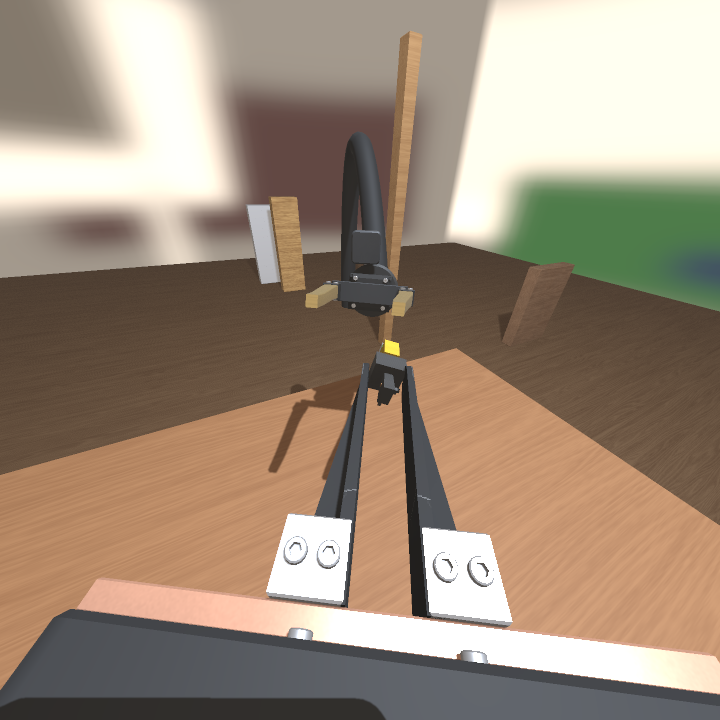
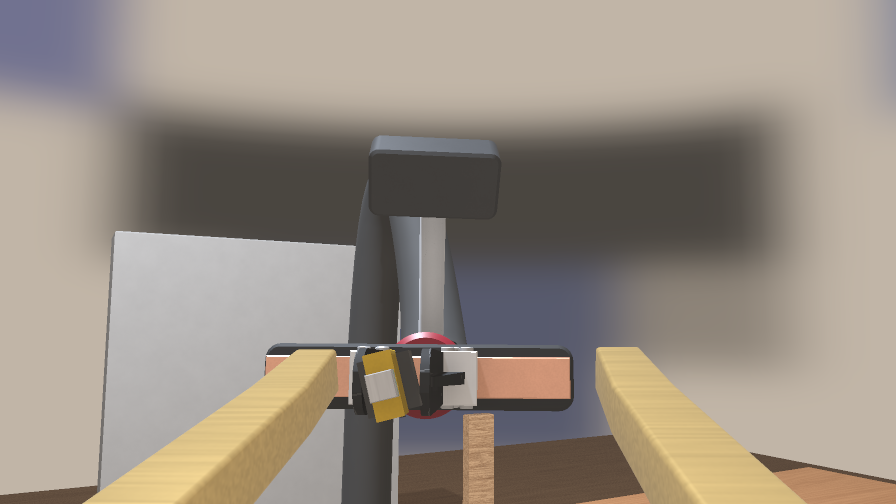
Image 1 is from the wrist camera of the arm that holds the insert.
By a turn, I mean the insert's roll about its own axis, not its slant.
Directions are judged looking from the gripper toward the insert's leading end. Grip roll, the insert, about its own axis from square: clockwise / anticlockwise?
clockwise
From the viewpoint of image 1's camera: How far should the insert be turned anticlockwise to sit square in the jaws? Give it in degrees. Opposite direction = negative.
14
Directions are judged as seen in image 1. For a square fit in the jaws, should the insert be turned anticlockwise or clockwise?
anticlockwise
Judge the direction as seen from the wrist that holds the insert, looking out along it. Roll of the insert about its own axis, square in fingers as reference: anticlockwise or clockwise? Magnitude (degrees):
clockwise, 14°
